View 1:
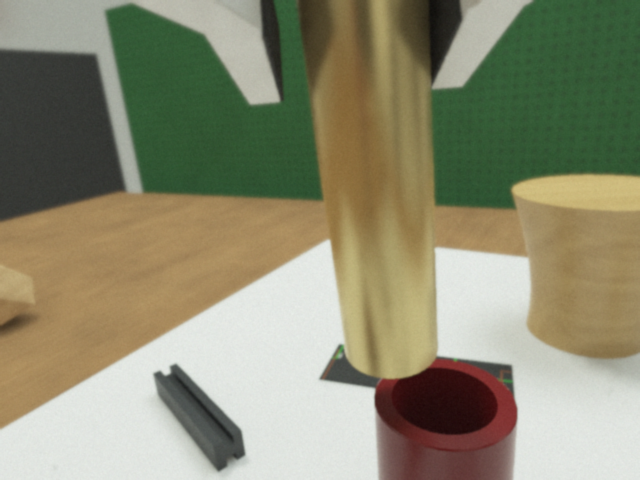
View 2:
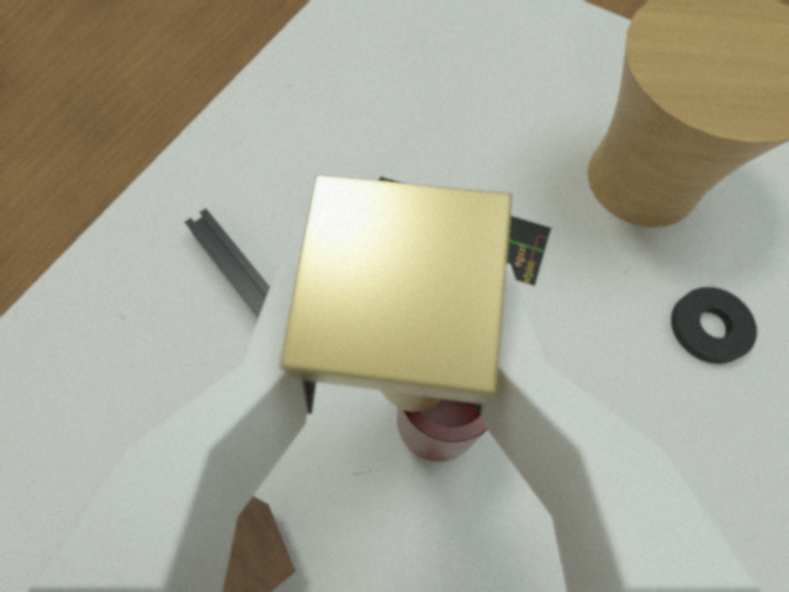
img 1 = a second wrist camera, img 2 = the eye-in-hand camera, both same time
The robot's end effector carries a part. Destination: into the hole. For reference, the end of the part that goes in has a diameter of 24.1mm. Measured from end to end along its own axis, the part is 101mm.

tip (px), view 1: (391, 351)
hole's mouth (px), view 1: (442, 397)
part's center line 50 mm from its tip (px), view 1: (375, 167)
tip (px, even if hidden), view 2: (414, 373)
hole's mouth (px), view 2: (451, 387)
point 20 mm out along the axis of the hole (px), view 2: (457, 372)
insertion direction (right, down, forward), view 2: [0.00, 0.39, 0.92]
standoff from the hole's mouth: 14.8 mm
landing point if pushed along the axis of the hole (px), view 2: (412, 384)
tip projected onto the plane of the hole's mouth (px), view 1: (392, 398)
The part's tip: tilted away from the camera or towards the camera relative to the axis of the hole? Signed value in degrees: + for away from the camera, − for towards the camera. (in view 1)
+7.3
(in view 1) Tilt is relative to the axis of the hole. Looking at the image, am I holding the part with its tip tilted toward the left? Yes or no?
No
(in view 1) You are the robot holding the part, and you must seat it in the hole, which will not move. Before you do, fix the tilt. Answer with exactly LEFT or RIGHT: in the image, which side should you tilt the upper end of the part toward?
RIGHT
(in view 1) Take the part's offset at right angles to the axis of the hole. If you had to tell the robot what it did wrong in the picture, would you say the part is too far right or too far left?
I'd say it's too far left.
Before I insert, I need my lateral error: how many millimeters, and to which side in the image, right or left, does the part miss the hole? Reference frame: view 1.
13.3 mm, left
